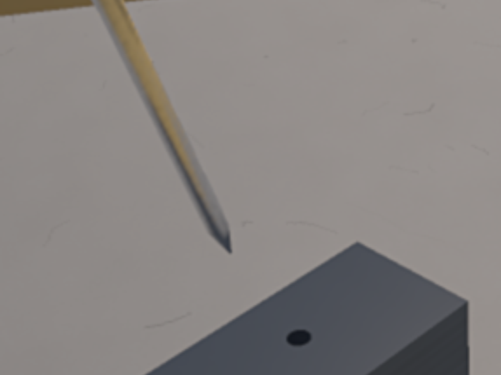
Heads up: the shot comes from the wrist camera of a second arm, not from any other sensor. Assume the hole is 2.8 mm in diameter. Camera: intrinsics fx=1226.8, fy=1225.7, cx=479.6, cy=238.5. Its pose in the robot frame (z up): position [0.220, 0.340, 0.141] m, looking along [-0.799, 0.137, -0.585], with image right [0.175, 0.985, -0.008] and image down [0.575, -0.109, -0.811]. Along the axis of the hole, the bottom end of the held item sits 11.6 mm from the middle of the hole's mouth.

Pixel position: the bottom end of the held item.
[230, 252]

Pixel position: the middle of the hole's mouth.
[299, 337]

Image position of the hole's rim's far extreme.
[297, 329]

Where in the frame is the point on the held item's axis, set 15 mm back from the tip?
[174, 137]

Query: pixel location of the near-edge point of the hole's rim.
[300, 346]

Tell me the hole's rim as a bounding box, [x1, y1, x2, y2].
[286, 329, 311, 346]

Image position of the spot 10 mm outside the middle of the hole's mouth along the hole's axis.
[289, 262]

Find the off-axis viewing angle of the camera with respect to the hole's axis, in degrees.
50.2

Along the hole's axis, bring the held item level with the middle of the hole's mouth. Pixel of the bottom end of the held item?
[244, 340]

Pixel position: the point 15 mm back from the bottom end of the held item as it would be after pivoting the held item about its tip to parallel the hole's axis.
[210, 124]

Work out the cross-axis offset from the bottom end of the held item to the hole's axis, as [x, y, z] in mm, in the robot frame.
[0.6, 5.8, 0.0]

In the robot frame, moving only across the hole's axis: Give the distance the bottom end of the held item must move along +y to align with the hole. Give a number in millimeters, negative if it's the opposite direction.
6

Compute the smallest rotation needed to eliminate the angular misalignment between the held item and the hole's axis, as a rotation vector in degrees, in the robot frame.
[-13, -4, 0]

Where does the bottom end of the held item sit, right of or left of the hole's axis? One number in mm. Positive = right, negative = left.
-6

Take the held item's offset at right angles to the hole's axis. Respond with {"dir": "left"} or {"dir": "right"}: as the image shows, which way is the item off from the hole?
{"dir": "left"}

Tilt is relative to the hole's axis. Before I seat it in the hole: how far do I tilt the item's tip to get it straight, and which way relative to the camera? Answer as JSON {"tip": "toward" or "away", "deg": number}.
{"tip": "toward", "deg": 3.6}

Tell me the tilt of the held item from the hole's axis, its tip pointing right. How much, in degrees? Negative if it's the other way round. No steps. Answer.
13.0

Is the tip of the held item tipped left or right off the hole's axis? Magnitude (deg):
13.0° right
